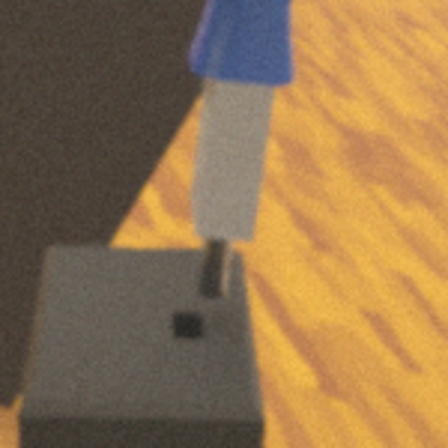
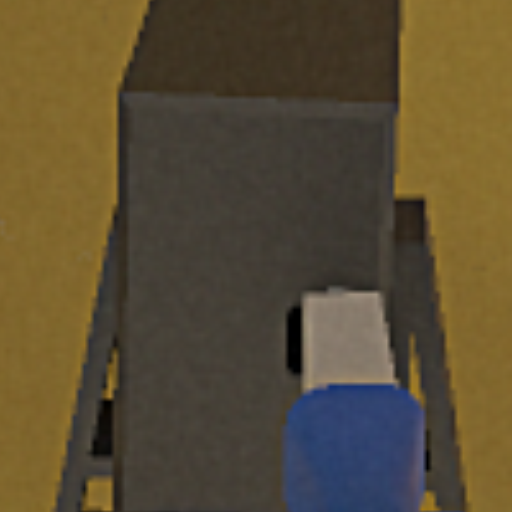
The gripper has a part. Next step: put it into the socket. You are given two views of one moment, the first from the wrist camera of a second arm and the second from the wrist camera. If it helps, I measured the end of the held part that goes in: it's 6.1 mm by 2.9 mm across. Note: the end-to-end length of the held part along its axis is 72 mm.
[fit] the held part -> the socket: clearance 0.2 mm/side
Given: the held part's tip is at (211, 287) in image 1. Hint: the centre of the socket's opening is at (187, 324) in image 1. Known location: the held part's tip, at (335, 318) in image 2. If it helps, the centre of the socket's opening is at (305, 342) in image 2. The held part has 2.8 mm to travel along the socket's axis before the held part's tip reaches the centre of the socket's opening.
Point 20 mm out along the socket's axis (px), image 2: (293, 452)
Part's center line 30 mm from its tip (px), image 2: (359, 490)
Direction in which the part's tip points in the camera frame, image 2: [-0.09, -0.24, 0.97]
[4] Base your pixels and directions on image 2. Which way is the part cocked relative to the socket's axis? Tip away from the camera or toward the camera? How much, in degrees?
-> Away, 1 deg
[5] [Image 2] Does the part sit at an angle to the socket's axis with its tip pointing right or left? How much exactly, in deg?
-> Left, 5 deg
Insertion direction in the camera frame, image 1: [-0.02, 0.96, 0.29]
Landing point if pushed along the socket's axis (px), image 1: (210, 310)
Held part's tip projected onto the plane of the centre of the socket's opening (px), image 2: (336, 304)
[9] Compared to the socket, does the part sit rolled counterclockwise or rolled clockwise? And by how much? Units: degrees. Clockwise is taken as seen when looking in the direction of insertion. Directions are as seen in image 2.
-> Counterclockwise, 1 deg
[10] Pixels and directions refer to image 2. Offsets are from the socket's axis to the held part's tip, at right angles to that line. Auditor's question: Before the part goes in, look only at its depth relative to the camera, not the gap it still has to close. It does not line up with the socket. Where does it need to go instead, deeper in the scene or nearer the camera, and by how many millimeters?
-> Deeper in the scene, 3.7 mm
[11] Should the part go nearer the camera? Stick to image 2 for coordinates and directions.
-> No
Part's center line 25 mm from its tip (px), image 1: (241, 67)
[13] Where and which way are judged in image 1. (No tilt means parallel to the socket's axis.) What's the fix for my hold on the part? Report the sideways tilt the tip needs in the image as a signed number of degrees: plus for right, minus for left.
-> 5°
